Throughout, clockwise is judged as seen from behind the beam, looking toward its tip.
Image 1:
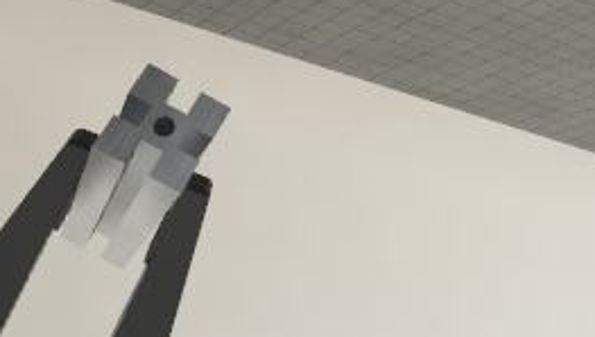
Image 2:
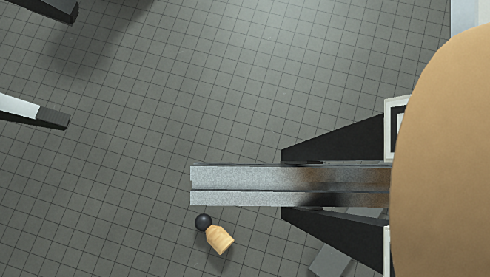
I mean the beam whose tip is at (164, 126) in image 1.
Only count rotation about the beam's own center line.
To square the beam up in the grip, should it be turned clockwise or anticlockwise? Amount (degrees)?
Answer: Clockwise, 7°

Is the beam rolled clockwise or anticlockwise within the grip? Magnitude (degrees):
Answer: Anticlockwise, 7°
